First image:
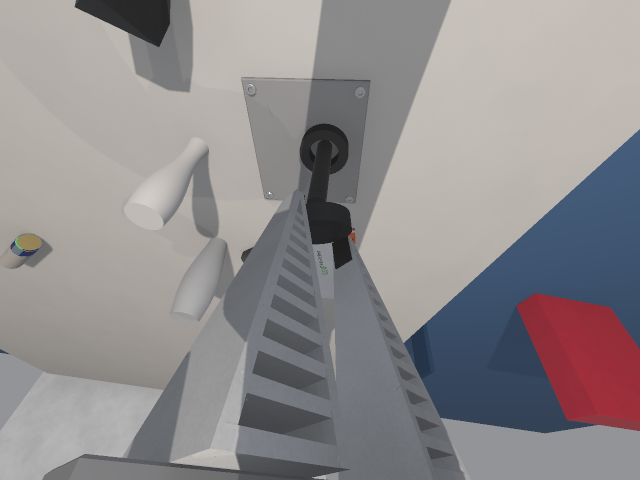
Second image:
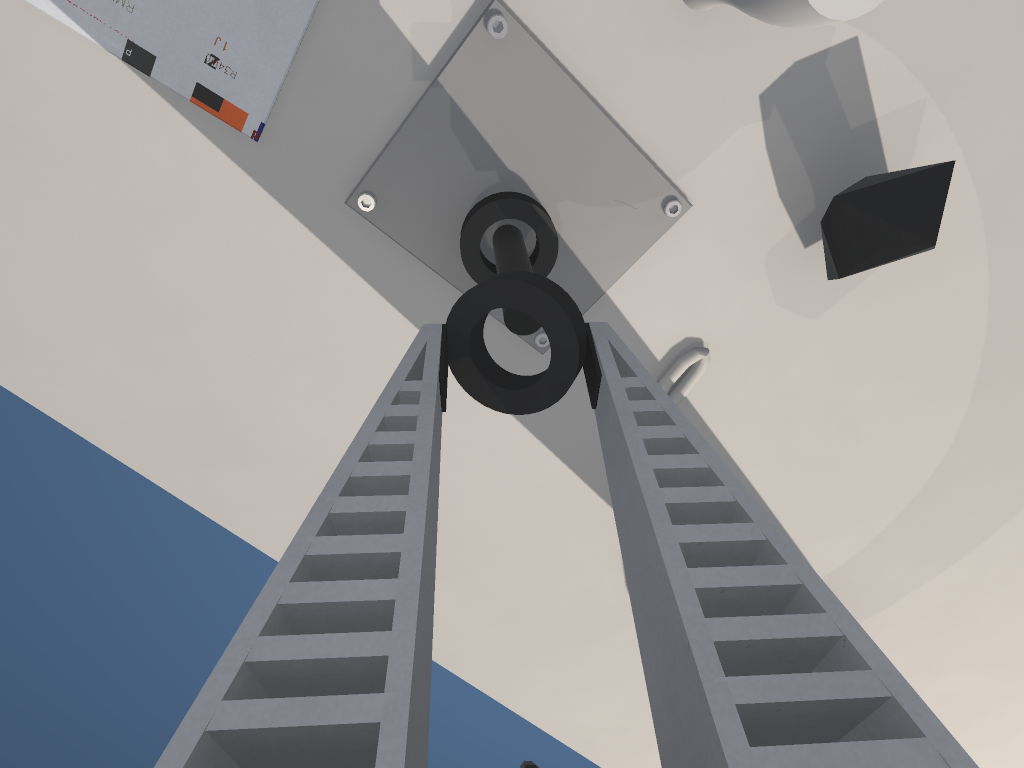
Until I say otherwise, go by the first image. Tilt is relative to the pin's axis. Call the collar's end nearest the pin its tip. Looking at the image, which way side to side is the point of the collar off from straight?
Left
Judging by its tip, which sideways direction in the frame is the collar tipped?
Left
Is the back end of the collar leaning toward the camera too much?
No
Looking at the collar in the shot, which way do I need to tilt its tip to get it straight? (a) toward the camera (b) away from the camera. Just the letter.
b
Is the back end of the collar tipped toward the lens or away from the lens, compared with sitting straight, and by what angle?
Away from the lens, 22°
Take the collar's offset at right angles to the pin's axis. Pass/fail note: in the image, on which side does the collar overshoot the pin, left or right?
Right
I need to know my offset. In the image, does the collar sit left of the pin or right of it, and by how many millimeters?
Right of it, 2.1 mm
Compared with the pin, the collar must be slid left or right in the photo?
Left
